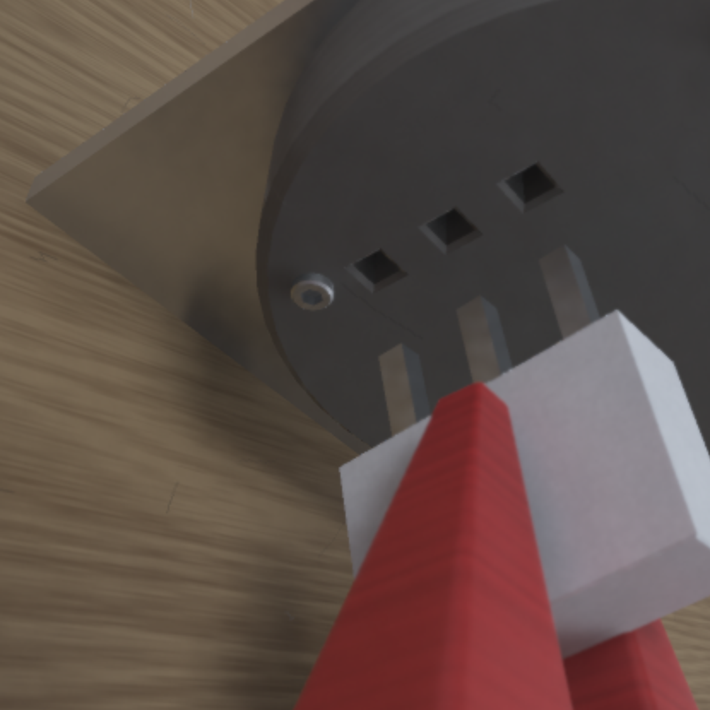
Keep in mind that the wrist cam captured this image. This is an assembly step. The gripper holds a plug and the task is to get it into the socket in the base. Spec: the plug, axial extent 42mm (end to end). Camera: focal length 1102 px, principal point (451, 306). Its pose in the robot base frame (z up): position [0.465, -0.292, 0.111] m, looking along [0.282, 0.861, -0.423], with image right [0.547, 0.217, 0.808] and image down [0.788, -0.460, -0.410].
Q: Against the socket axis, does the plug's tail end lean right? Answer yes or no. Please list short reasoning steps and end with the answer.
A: Tip at (476, 309)
30 mm back along its center line: (531, 527)
If it were straight, that would be at (481, 521)
The difference has a component of 50.6 px right
At about 9.74 px/mm, that's 50.6 / 9.74 = 5.2 mm
Its tail end leans asin(5.2 / 30) = 10° that way, so its tip points left
Answer: yes
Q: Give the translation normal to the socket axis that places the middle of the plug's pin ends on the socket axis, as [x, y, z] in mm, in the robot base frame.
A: [-3.6, -1.4, -1.0]
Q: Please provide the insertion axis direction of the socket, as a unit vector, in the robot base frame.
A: [-0.37, 0.93, 0.00]
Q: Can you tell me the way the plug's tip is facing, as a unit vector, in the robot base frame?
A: [-0.51, 0.85, -0.10]
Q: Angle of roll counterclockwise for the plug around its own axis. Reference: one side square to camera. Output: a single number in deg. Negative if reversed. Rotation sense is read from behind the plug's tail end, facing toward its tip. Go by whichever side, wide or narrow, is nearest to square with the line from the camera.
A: 26
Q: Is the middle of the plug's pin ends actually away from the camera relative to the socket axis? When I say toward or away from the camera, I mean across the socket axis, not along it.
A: yes
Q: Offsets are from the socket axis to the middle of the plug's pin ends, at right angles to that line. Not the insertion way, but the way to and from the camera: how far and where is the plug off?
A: 2.6 mm too far from the camera
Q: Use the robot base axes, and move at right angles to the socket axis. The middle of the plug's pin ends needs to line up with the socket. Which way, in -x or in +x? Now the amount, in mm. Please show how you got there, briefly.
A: Move right ≈ -3.1 mm, along [0.53, 0.21, 0.82]
Move away from the camera ≈ -2.6 mm, along [0.76, 0.30, -0.58]
x: -3.1 × 0.53 + -2.6 × 0.76 = -3.6 mm
Answer: -x, 3.6 mm
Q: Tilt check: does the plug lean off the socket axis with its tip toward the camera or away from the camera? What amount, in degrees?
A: toward, 4 degrees
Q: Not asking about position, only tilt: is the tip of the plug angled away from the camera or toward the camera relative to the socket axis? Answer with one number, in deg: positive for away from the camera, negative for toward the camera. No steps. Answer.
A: -4
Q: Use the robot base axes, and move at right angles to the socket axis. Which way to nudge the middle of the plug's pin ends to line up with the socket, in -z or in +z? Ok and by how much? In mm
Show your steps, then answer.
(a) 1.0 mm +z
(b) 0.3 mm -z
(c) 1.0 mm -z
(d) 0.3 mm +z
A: Move right ≈ -3.1 mm, along [0.53, 0.21, 0.82]
Move away from the camera ≈ -2.6 mm, along [0.76, 0.30, -0.58]
z: -3.1 × 0.82 + -2.6 × -0.58 = -1.0 mm
Answer: c
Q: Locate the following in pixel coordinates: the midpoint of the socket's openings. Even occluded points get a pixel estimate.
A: (450, 231)
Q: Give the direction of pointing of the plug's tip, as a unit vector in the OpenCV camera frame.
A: [-0.18, -0.75, 0.63]
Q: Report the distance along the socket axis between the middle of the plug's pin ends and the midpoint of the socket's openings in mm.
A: 11.2 mm
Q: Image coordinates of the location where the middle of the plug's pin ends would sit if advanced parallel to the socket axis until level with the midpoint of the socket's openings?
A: (475, 245)
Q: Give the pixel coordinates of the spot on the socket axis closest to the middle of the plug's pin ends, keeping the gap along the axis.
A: (450, 294)
